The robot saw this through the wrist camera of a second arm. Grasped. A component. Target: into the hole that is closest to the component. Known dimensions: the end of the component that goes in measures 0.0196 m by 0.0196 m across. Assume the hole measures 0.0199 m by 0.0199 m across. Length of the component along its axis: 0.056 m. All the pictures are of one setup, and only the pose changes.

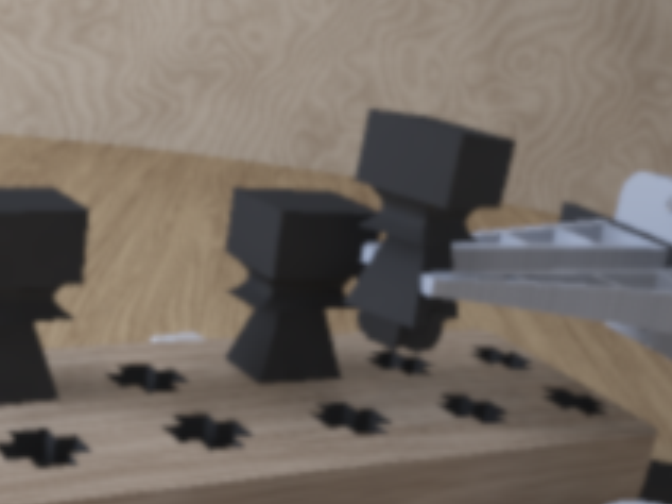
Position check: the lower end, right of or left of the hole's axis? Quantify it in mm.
7.2 mm right

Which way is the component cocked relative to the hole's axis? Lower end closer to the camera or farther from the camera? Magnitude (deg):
2.9° closer
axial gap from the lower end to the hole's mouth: 20.0 mm

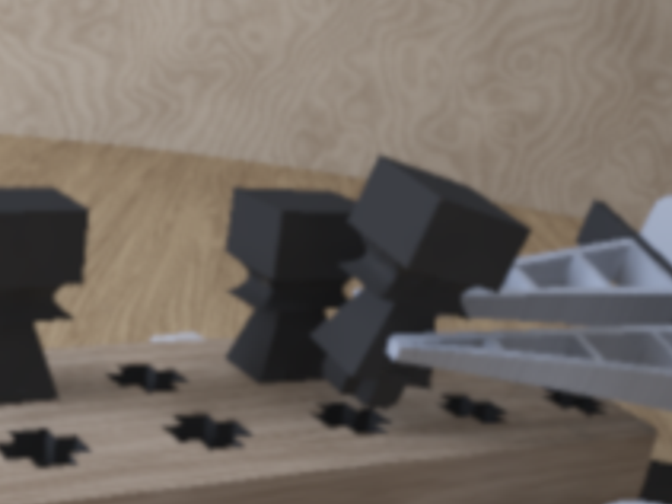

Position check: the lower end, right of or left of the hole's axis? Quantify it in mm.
0.1 mm right

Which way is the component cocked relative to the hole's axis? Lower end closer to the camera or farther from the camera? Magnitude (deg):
0.1° farther
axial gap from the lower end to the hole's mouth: 7.7 mm

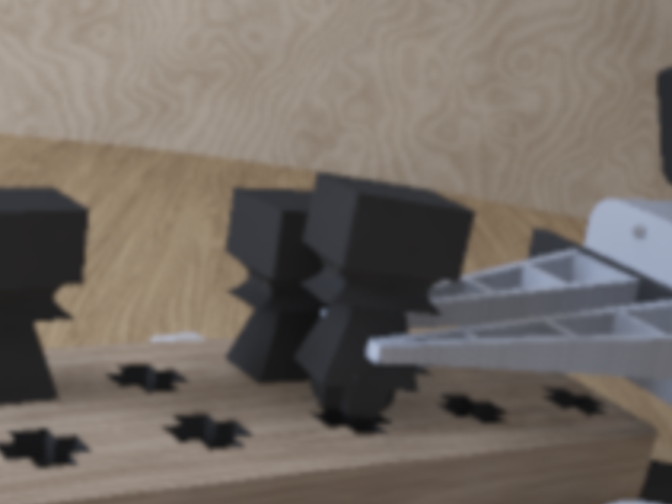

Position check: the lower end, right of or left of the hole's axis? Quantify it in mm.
1.2 mm left

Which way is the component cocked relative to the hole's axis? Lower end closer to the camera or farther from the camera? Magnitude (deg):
2.4° closer
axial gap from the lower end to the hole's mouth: 2.2 mm

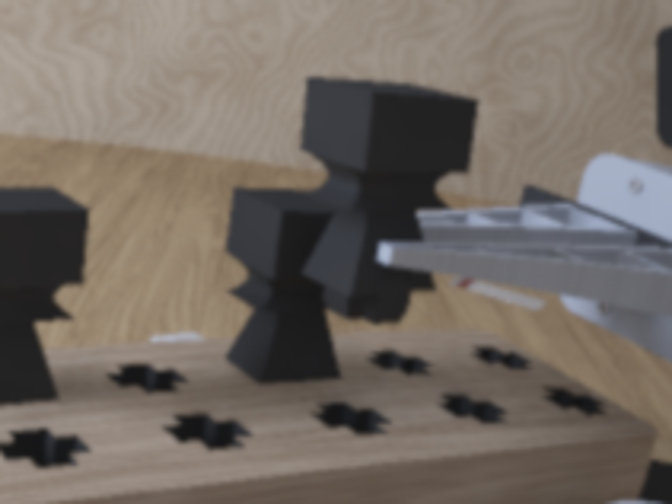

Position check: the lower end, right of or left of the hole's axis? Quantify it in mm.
1.3 mm left

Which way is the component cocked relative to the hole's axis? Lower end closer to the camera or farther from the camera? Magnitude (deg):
0.1° closer
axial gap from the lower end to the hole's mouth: 27.1 mm

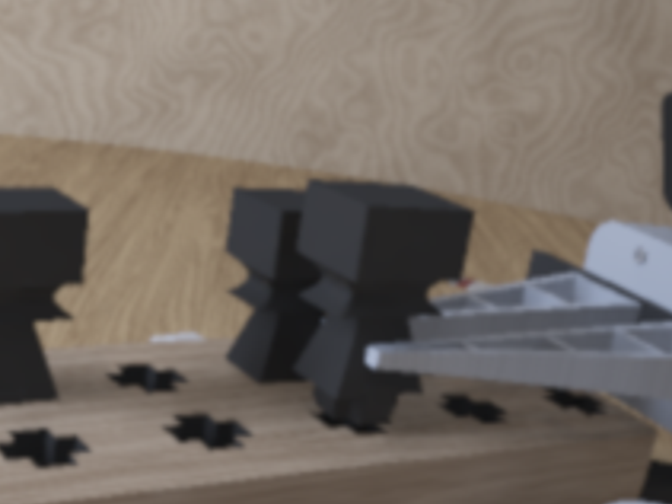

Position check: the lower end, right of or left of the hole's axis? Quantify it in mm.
0.0 mm

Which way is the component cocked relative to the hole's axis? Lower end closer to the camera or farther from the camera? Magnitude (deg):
0.0°
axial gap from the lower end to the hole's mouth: 2.1 mm

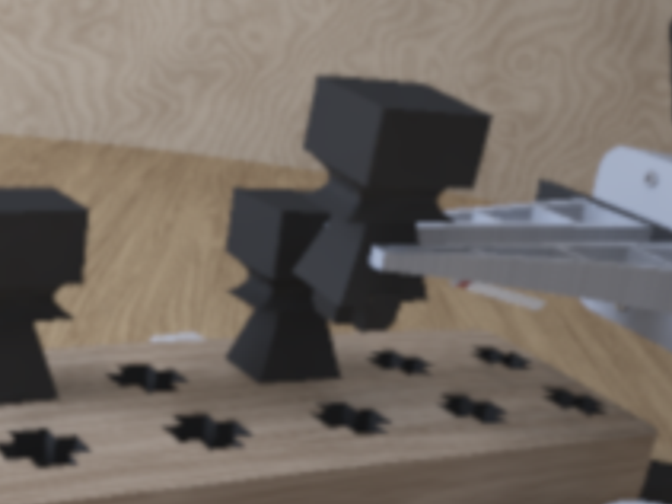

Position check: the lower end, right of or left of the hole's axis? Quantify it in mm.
4.0 mm left

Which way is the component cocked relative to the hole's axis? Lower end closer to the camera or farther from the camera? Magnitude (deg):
6.2° farther
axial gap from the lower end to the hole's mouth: 27.2 mm

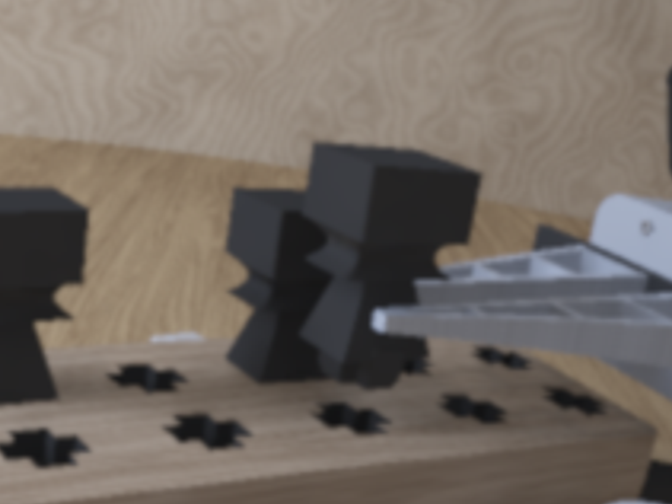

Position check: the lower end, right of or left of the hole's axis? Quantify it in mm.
0.0 mm

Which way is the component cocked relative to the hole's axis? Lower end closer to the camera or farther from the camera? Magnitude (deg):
0.1° closer
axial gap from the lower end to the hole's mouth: 11.2 mm

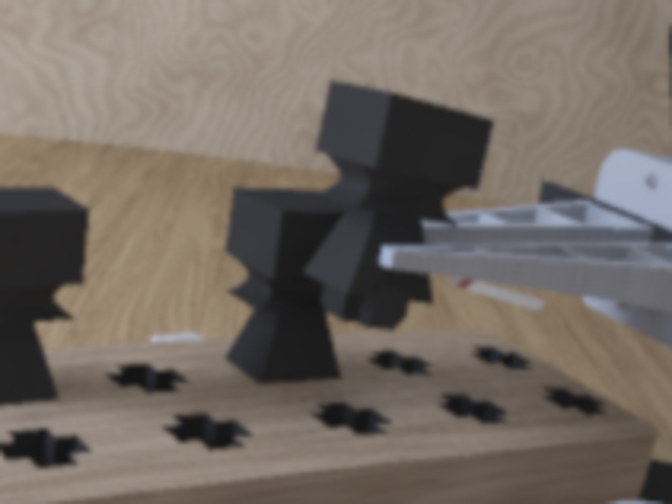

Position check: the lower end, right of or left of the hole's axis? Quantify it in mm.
2.0 mm left

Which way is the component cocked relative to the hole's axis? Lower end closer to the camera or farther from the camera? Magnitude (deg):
6.4° closer
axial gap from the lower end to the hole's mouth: 24.9 mm
